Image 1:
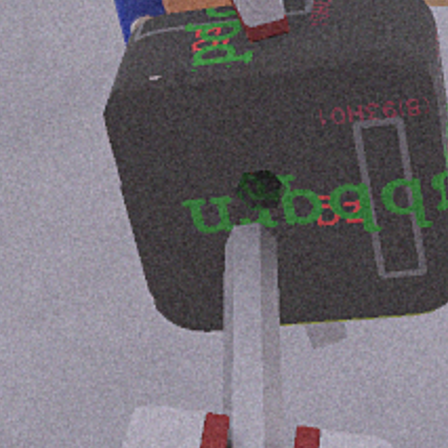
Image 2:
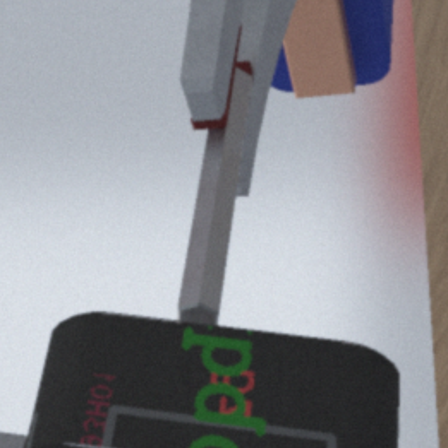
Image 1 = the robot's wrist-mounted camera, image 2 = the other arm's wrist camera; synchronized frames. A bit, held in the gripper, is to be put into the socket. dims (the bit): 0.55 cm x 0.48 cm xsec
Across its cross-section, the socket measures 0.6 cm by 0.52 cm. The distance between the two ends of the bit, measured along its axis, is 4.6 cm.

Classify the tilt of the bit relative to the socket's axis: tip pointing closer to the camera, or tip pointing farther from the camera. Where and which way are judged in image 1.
Farther

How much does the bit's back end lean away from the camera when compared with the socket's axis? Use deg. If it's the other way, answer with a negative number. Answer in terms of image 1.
-2

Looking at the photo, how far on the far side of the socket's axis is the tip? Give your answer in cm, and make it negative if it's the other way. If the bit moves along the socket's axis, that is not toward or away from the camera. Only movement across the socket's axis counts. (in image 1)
-0.1

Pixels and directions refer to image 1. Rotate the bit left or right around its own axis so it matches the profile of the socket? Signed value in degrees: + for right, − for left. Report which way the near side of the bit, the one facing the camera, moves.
0

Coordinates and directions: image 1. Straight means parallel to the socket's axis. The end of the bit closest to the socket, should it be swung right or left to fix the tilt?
It should be swung right.

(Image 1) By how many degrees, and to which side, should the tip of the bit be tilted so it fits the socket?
6° to the right

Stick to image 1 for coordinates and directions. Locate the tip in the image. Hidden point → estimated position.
(250, 241)

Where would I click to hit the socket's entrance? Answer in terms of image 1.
(260, 190)

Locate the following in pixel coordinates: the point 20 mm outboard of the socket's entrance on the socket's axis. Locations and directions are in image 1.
(241, 299)

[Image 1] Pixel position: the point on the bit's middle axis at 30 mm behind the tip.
(252, 431)

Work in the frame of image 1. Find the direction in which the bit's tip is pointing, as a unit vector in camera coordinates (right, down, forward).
[0.06, -0.55, 0.83]

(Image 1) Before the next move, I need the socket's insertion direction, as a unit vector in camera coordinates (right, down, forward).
[0.16, -0.56, 0.81]

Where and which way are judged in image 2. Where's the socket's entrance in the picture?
(196, 405)

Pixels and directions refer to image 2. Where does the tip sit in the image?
(197, 320)

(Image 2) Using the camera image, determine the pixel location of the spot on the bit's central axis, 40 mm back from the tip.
(230, 106)

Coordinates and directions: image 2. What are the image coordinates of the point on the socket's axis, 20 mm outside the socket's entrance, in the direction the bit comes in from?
(216, 263)

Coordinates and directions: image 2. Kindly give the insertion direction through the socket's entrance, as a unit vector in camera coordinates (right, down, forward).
[-0.16, 0.79, -0.59]

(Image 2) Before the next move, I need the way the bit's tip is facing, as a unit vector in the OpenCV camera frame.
[-0.16, 0.72, -0.68]

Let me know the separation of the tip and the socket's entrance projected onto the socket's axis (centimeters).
1.2 cm

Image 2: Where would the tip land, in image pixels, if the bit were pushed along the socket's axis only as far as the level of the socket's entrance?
(184, 405)

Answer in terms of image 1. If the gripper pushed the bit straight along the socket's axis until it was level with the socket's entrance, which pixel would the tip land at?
(261, 180)
